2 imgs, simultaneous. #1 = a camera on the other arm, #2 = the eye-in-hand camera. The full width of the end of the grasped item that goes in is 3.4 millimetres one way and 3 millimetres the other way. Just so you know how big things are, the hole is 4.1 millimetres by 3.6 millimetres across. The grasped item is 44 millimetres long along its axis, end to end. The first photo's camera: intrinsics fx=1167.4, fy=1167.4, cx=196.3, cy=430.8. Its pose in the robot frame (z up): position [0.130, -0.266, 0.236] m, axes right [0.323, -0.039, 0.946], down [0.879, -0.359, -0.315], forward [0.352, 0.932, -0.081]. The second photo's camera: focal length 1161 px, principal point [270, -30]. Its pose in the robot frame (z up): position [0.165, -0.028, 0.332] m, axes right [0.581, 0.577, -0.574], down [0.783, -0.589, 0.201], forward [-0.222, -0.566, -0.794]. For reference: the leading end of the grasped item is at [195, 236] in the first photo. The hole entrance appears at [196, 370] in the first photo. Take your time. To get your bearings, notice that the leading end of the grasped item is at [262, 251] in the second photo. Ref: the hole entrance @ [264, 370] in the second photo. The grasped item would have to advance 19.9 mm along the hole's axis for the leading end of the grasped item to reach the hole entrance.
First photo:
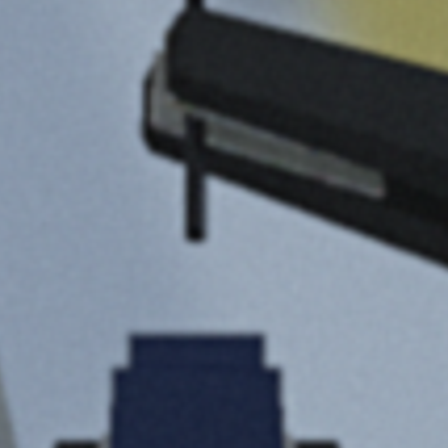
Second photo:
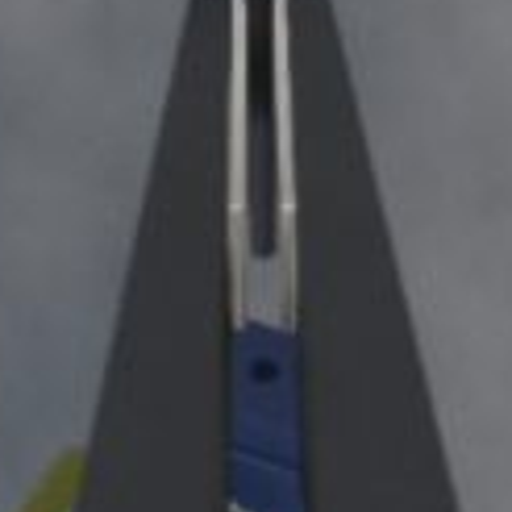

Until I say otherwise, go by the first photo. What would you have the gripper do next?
It's lined up and straight, so push it straight in.
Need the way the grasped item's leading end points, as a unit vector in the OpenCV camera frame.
[0.00, 0.86, -0.52]
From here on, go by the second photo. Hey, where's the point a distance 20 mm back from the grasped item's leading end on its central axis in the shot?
[261, 112]
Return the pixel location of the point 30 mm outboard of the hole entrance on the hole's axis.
[261, 184]
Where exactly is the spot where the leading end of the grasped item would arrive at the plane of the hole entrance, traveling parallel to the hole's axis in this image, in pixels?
[264, 370]
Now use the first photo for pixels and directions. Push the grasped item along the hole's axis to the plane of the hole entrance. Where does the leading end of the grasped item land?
[196, 370]
